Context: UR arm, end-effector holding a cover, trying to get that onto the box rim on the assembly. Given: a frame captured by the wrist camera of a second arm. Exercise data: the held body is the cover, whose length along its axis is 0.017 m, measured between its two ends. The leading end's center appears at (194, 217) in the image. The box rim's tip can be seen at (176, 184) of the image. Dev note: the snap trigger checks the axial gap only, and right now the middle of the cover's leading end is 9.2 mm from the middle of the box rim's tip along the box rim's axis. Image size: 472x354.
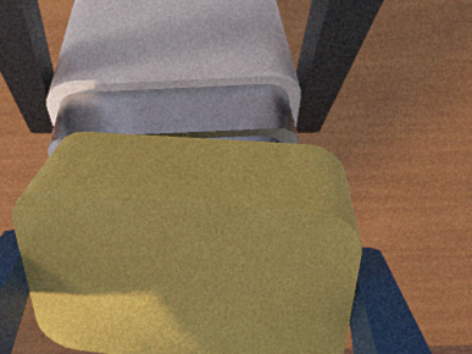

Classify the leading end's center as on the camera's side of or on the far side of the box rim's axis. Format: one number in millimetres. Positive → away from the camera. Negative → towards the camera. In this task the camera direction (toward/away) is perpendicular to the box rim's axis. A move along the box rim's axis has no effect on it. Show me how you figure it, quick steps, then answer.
Leading end at (194, 217), box rim at (176, 184)
Gap along the axis ≈ 9.2 mm
Pushed straight on, it lands at (193, 177)
Its miss has a component of 6.9 px towards the camera
Scale that way ≈ 3.09 px/mm
Offset = 6.9 / 3.09 = 2.2 mm
So: -2.2
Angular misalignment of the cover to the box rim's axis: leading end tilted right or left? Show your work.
Leading end at (194, 217)
10 mm back along its center line: (186, 256)
If it were straight, that would be at (196, 267)
The difference has a component of 9.9 px left
At about 5.95 px/mm, that's 9.9 / 5.95 = 1.7 mm
Its back end leans asin(1.7 / 10) = 10° that way, so its leading end points right
So: right
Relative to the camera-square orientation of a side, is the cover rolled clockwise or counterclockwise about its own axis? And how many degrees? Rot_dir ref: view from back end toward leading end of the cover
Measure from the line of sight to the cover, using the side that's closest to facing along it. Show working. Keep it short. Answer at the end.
Across its leading end, its midline runs from (65, 206) to (337, 229)
Square to the camera, that would run from (63, 187) to (332, 248)
So it's rolled about 10° counterclockwise
So: counterclockwise, 10 degrees
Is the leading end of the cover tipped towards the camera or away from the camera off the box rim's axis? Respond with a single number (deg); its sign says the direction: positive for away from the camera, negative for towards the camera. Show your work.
If it were straight, the cover would be seen about 57° from end-on
It's seen about 41° from end-on
Its back end leans 57 - 41 = 16° towards the camera, so its leading end points away from the camera
So: 16
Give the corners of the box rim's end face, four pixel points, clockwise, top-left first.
(42, 138), (302, 127), (285, 222), (76, 230)
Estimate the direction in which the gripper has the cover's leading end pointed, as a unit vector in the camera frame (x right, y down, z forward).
[0.17, -0.46, 0.87]
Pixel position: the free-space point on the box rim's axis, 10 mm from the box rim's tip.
(176, 228)
